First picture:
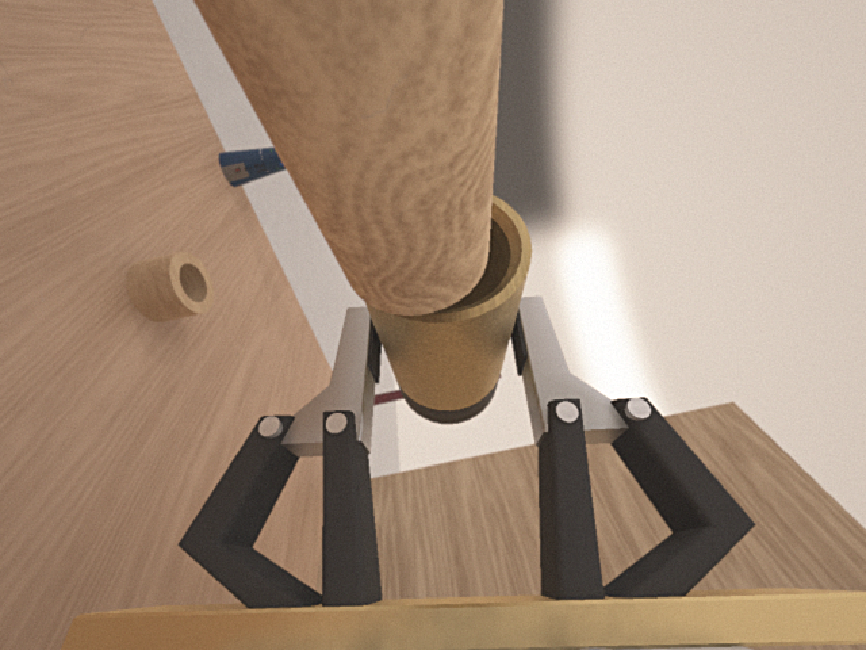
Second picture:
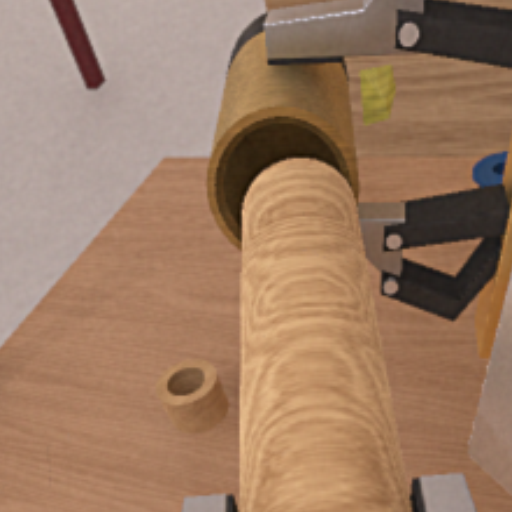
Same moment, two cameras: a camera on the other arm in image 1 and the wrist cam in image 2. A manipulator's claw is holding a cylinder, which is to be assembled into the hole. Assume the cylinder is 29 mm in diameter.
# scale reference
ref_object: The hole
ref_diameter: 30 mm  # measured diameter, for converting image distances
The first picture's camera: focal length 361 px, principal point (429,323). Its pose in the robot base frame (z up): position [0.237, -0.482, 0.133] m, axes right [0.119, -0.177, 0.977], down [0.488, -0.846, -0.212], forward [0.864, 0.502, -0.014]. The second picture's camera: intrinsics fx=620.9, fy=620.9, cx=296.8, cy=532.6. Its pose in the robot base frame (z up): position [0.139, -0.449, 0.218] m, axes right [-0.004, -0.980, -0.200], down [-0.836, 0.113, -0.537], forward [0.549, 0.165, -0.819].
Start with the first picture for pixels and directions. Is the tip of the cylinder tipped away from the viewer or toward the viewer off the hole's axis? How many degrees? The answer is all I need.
3° away

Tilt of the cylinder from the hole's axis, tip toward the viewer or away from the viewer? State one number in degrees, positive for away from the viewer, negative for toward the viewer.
+3

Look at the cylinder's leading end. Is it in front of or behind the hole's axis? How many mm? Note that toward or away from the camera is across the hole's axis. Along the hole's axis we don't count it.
3.5 mm in front

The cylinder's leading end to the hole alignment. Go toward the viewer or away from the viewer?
Away

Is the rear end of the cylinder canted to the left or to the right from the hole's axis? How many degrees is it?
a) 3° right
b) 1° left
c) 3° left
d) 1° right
c

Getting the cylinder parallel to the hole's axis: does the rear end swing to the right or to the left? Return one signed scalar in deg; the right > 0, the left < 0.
+3

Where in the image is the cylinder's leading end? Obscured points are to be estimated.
(416,257)

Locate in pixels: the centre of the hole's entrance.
(440,245)

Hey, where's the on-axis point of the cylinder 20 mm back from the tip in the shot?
(398,178)

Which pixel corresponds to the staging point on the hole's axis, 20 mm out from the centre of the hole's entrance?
(435,161)

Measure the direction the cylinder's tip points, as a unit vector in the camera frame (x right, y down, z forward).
[0.11, 0.45, 0.88]

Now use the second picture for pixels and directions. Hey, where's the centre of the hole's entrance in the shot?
(283,193)

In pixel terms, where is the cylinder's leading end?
(299,214)

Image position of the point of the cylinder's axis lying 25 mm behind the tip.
(304,272)

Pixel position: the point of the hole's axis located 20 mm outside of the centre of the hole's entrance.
(281,235)

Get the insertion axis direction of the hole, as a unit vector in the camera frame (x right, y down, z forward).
[0.01, -0.80, 0.59]

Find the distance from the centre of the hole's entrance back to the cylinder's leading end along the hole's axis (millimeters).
0.9

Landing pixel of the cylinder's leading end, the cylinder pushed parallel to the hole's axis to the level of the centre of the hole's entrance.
(299,212)

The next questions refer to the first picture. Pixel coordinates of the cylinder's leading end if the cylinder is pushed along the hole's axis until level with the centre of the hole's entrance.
(417,260)

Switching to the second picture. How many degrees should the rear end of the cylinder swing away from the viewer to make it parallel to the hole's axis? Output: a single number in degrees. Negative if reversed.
-2

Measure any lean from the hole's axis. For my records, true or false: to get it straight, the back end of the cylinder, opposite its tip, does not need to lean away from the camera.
True
